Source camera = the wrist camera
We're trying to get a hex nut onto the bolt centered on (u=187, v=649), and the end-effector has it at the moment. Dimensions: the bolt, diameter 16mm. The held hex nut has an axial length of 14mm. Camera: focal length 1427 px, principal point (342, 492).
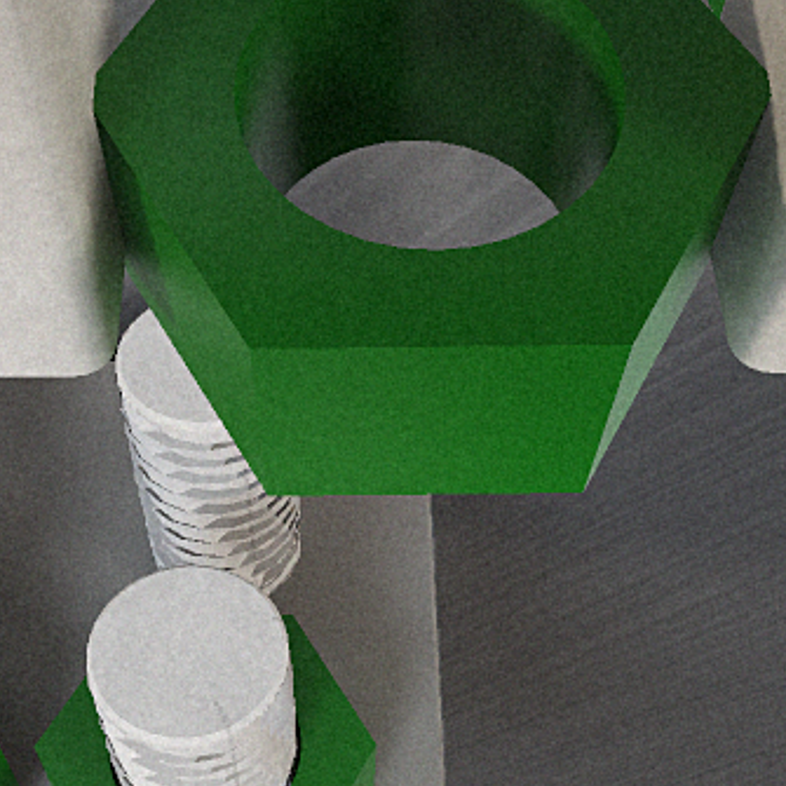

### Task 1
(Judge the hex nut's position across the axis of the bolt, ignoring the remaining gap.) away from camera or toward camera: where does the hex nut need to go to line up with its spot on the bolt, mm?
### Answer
away from camera, 1 mm
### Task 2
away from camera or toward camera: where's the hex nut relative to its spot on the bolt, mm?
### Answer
toward camera, 1 mm
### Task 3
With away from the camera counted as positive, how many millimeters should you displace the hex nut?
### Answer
1 mm
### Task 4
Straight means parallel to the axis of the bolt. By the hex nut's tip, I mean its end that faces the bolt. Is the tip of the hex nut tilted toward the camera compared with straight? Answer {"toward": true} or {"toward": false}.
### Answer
{"toward": false}
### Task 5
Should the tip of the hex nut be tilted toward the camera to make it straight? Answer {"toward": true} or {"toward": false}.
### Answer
{"toward": true}
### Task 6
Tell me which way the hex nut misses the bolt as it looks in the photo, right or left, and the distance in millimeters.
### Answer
Right, 15 millimeters
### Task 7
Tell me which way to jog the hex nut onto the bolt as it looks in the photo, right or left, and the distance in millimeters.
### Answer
Left, 15 millimeters
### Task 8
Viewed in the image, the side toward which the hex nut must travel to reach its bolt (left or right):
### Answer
Left
